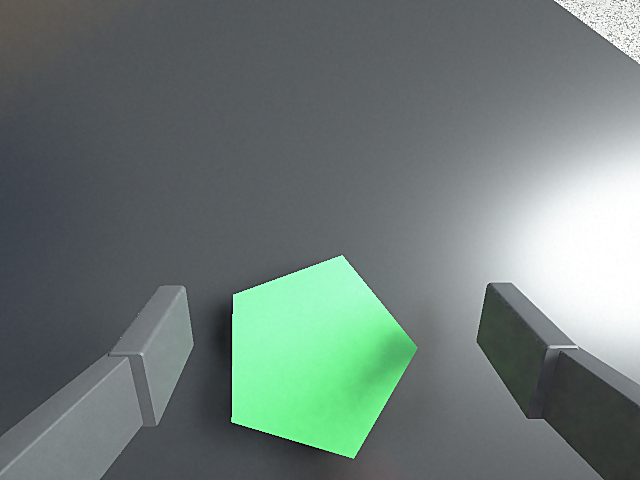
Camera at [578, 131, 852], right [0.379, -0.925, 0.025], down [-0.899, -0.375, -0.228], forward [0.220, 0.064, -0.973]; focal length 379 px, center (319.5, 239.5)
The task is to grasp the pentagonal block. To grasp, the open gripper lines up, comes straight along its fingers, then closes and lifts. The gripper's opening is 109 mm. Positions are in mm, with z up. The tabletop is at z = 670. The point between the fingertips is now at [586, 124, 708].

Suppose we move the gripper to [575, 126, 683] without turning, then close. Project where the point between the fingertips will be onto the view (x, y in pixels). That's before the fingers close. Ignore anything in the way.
[317, 340]

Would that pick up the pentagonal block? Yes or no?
Yes
